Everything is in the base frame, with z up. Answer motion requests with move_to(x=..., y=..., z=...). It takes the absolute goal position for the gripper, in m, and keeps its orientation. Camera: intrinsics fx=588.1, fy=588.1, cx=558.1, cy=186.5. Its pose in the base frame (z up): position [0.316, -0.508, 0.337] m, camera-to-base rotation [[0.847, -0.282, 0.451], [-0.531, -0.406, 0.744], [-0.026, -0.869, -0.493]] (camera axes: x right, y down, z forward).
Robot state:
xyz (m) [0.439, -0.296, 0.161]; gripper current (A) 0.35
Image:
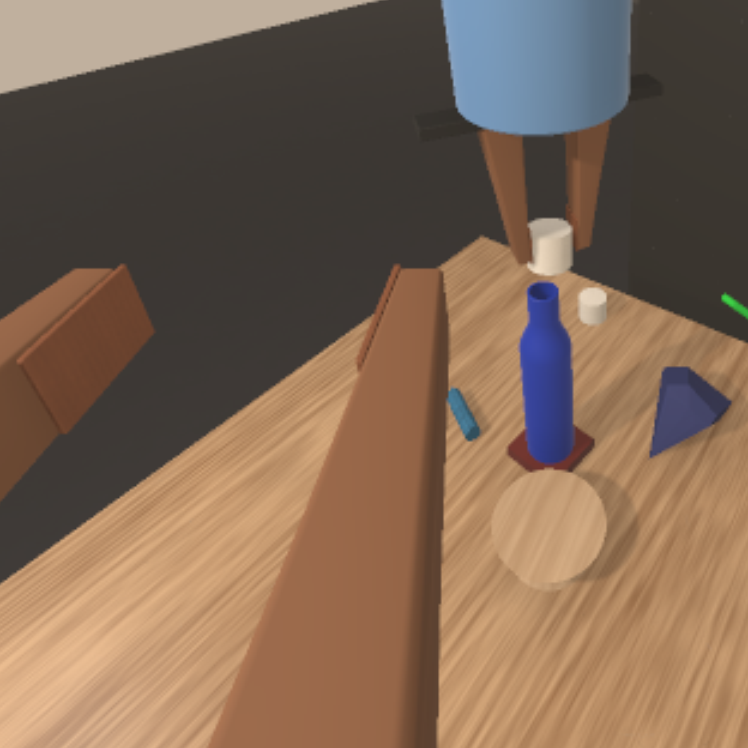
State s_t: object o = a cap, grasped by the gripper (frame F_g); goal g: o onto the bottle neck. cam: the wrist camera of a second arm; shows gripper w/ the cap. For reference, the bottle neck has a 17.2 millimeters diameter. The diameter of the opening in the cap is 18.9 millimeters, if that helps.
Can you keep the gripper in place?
move_to(x=0.439, y=-0.296, z=0.161)
